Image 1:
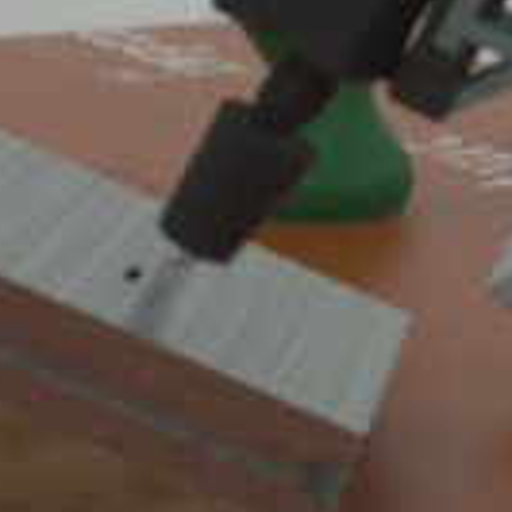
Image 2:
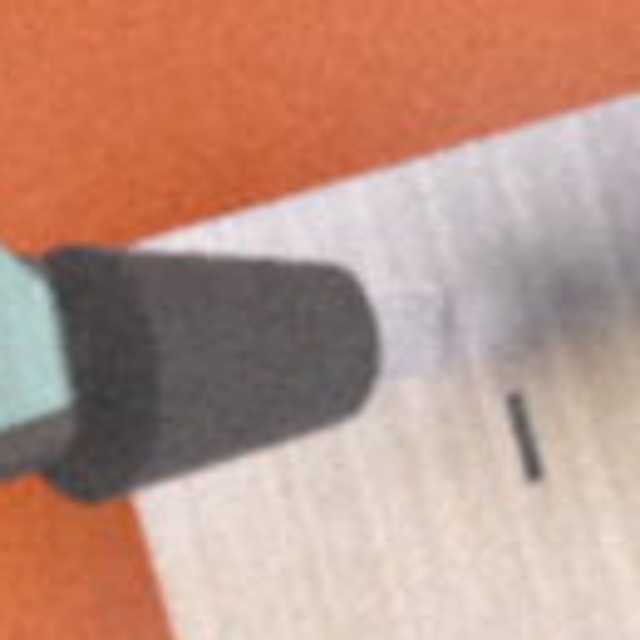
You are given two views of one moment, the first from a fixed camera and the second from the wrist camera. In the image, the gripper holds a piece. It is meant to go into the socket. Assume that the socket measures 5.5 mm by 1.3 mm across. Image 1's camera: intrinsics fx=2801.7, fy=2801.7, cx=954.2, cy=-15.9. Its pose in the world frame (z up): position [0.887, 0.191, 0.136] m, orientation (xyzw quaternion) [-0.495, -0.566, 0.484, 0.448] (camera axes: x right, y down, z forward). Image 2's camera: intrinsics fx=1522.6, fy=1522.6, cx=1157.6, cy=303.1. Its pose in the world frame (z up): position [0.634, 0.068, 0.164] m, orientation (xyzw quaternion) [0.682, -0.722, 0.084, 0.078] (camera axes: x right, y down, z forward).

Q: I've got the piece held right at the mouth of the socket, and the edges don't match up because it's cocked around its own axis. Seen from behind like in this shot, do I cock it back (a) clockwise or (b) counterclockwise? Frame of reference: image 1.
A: b
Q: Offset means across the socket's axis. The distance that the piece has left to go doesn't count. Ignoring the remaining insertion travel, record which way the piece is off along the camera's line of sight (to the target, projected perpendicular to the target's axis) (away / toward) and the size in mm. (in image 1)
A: Toward, 8 mm
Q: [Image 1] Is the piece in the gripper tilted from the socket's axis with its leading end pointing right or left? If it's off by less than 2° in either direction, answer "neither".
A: Left
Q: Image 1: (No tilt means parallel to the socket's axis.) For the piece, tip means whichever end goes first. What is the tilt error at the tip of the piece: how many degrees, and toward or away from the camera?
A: 3° away from the camera
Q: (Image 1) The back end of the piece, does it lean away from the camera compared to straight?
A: No
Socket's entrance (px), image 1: (133, 274)
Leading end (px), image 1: (152, 301)
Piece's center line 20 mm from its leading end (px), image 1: (268, 133)
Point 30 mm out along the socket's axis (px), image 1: (263, 1)
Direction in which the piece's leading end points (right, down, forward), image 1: [-0.58, 0.81, 0.10]
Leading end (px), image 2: (433, 330)
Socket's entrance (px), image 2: (522, 438)
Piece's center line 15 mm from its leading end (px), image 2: (189, 361)
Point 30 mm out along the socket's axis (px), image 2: (57, 578)
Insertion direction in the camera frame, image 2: [0.19, -0.09, 0.98]
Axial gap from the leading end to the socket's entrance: 1 mm
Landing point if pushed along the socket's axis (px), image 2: (439, 329)
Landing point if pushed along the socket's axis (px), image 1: (150, 306)
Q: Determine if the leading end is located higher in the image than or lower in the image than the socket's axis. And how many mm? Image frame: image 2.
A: 7 mm higher
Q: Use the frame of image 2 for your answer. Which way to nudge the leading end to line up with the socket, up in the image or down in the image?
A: Down
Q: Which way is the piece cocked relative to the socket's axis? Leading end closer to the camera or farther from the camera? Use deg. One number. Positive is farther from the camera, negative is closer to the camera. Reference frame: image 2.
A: -9
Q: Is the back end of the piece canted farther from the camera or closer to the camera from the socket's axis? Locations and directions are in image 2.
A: Farther
